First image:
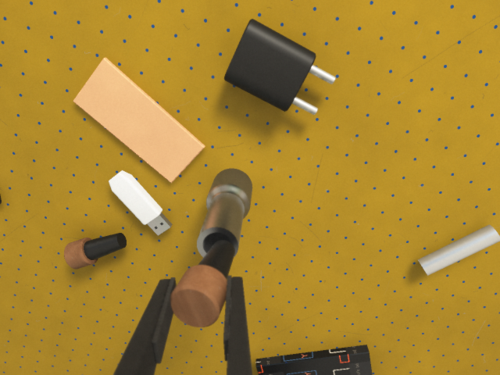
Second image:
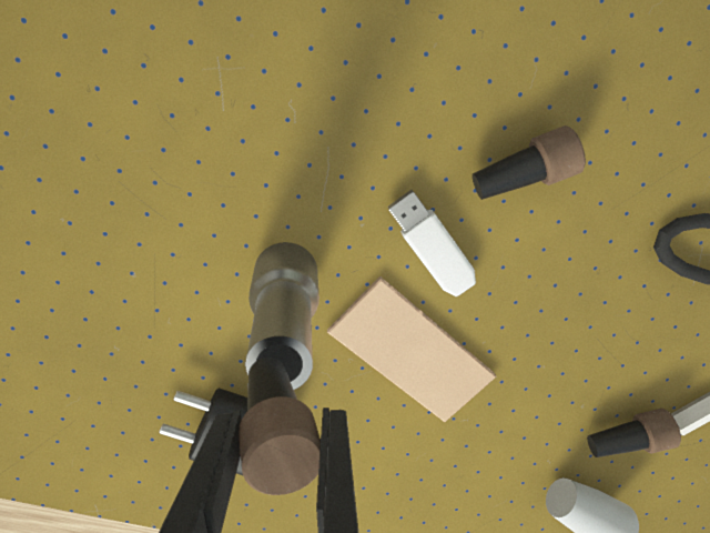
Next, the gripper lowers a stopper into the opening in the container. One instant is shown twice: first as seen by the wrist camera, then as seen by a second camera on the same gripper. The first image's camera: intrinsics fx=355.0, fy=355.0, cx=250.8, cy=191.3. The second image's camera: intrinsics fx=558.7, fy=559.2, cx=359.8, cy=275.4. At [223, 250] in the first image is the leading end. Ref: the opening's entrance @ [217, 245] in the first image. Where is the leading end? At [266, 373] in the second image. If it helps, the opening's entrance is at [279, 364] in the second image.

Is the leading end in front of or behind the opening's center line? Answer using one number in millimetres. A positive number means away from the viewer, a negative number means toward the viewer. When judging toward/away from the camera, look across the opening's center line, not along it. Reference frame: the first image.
-1
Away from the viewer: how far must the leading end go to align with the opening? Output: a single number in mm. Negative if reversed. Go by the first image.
+1
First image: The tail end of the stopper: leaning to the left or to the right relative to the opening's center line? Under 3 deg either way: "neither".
left
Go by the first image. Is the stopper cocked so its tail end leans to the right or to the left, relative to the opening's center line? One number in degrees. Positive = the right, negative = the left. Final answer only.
-8.9
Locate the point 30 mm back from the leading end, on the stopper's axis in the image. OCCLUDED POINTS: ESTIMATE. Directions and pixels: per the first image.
[202, 291]
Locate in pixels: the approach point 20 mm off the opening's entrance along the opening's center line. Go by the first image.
[211, 270]
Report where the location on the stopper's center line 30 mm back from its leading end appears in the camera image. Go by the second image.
[279, 438]
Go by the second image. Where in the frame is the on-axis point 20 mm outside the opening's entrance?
[276, 404]
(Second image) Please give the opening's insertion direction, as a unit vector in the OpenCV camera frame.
[-0.09, -0.39, 0.91]
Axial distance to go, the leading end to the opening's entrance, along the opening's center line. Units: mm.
4 mm
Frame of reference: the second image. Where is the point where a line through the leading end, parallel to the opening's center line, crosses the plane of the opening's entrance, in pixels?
[267, 365]
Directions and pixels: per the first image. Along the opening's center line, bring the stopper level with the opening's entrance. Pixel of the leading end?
[224, 245]
